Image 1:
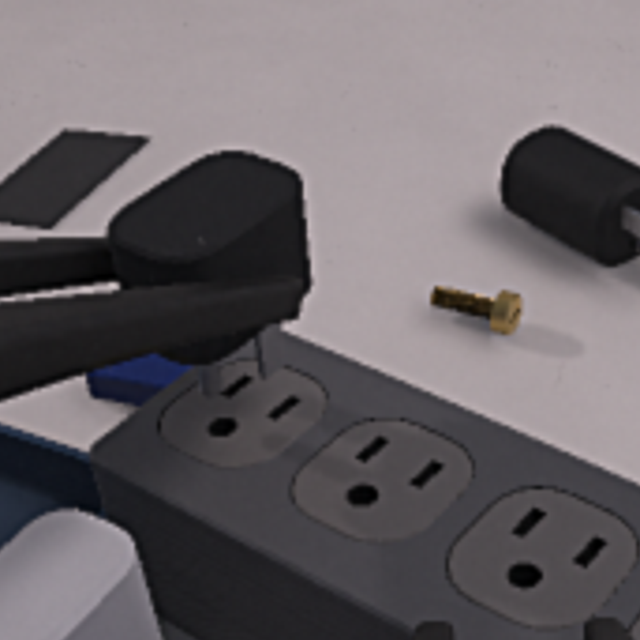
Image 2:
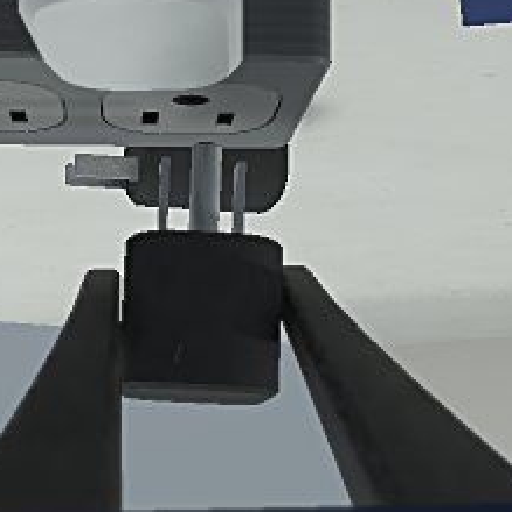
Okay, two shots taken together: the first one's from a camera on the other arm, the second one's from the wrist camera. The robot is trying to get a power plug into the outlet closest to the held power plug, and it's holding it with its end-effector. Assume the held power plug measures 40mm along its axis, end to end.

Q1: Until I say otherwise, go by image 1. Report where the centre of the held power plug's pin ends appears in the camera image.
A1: (232, 374)
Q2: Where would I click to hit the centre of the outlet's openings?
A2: (242, 410)
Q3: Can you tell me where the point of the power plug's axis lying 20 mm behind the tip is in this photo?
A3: (218, 291)
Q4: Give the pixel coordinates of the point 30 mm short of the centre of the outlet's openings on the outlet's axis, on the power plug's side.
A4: (221, 283)
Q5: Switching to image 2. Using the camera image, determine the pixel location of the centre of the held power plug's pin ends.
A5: (204, 154)
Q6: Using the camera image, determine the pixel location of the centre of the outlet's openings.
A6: (189, 110)
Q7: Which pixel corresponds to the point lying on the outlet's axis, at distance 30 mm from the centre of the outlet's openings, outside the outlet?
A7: (188, 289)
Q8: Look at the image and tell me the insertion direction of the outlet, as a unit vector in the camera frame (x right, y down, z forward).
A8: [0.01, -0.98, 0.17]
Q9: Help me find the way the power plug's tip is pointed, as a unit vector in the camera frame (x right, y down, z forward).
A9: [0.05, -0.98, 0.20]
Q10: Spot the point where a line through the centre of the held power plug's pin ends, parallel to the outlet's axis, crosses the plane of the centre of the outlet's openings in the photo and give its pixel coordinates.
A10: (204, 112)
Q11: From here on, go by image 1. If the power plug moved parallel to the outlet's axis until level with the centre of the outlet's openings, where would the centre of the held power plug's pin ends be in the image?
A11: (237, 402)
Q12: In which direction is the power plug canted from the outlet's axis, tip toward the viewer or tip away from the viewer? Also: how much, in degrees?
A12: 3° away
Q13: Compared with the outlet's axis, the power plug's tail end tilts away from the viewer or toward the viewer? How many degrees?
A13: 3° toward
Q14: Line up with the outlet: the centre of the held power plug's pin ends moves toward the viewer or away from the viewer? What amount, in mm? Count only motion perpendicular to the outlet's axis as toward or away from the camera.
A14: 2.8 mm toward
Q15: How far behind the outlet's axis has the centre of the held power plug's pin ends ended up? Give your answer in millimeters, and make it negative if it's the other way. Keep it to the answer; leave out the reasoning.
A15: 2.8
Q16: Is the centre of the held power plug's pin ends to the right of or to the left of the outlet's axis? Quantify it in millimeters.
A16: 0.8 mm left
